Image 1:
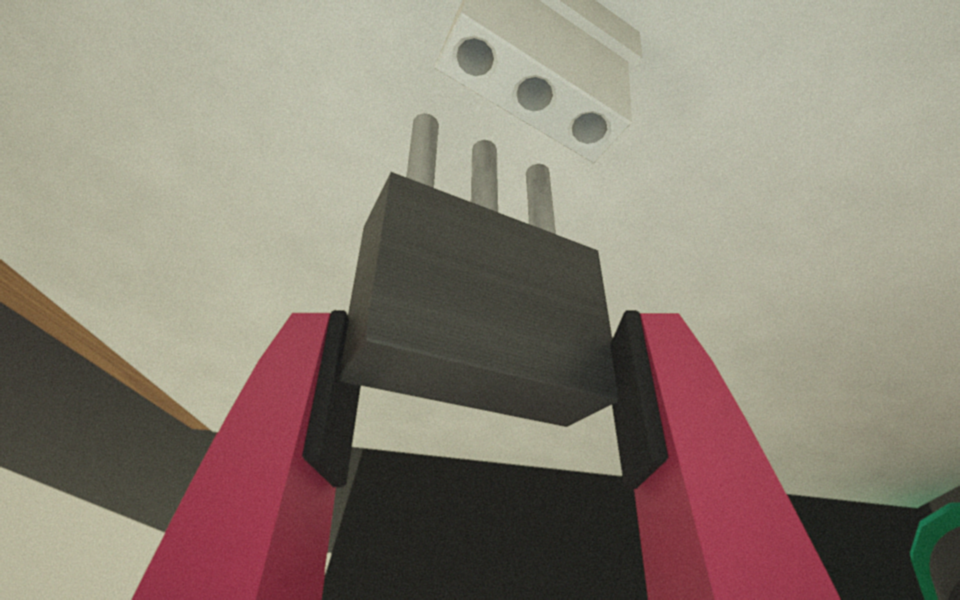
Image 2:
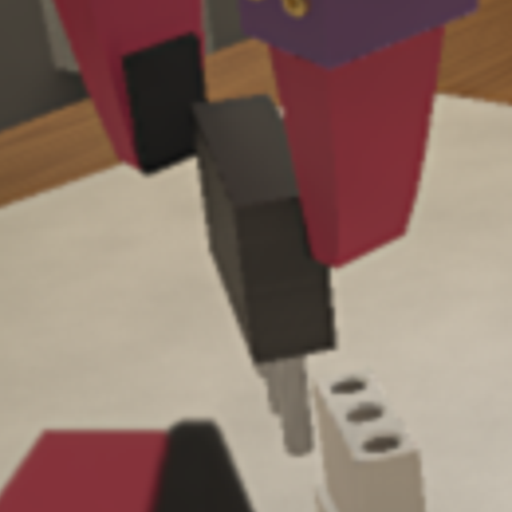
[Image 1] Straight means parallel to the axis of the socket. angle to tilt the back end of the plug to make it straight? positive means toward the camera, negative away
+3°
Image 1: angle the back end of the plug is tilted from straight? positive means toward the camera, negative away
-3°
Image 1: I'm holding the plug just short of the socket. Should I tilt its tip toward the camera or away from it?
Away from the camera.
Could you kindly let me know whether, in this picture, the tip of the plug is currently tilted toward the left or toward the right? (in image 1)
The tip is tilted toward the left.
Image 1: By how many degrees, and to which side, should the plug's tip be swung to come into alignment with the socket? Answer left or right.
9 degrees, right
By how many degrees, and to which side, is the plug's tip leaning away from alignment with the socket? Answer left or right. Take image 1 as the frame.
9 degrees, left
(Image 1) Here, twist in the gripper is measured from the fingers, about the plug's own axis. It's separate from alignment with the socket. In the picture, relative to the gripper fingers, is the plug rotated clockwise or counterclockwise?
It's rotated clockwise.
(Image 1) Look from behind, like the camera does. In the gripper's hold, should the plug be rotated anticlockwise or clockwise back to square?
It should be rotated anticlockwise by 28 degrees.
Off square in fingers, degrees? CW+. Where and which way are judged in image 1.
+28°
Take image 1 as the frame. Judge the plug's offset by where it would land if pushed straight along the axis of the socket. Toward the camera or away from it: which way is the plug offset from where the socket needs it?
Away
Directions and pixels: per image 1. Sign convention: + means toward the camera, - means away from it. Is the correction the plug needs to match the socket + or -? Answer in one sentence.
The correction is +.
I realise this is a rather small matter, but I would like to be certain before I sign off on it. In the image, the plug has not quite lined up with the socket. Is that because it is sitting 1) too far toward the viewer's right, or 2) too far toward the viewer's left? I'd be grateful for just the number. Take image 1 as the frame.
2
